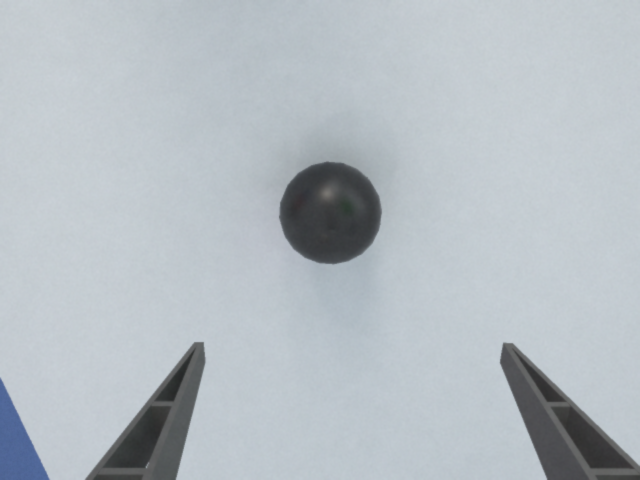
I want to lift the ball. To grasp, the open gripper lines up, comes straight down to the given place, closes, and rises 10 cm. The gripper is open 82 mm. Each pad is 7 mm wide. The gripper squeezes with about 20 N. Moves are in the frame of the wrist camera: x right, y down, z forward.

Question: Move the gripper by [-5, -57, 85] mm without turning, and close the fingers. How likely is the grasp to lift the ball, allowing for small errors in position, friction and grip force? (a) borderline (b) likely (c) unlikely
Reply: a
